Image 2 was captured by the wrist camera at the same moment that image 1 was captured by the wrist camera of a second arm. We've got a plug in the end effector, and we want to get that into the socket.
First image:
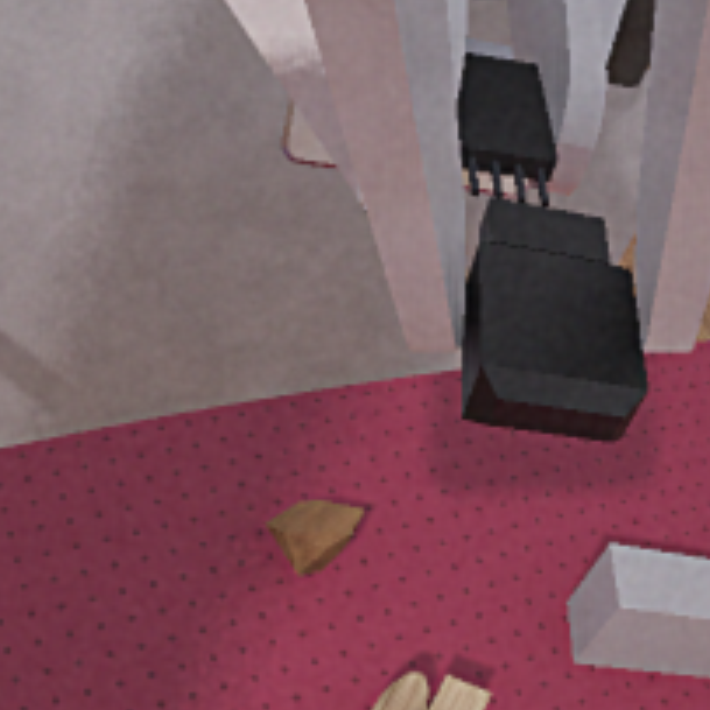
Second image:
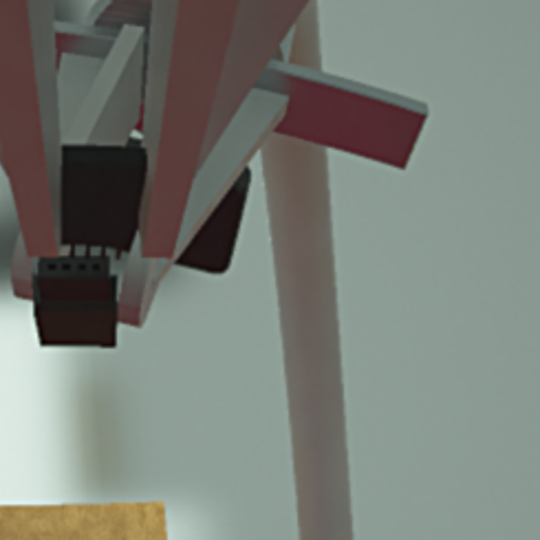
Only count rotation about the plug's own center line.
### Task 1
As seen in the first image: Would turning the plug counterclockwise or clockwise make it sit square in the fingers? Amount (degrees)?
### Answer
0°

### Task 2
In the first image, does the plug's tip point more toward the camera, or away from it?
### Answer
Toward
